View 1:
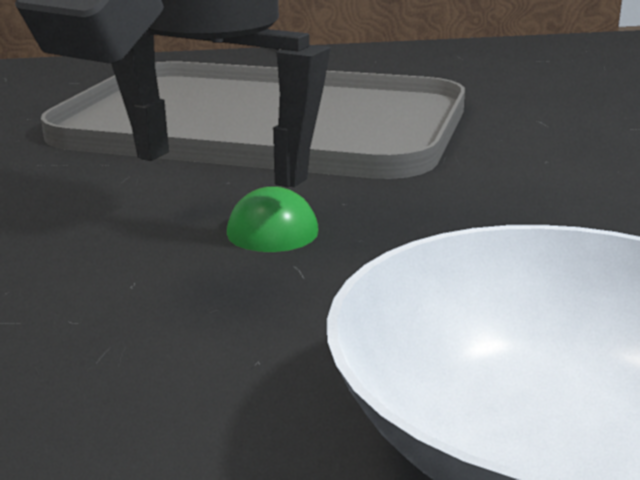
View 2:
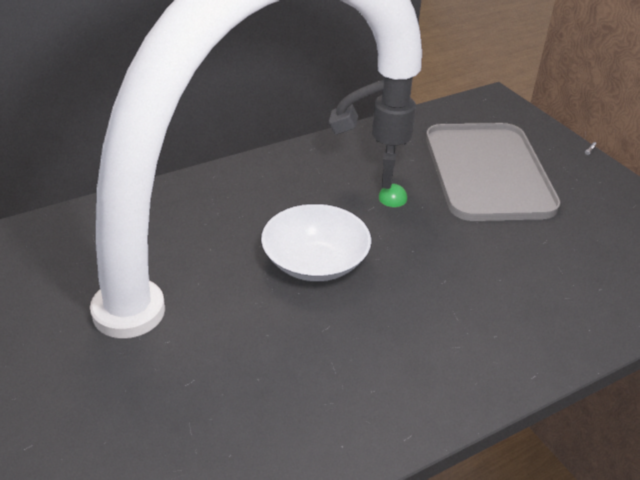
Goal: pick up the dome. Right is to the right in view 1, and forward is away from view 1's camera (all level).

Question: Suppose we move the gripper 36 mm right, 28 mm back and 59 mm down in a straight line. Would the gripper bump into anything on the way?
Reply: Yes.
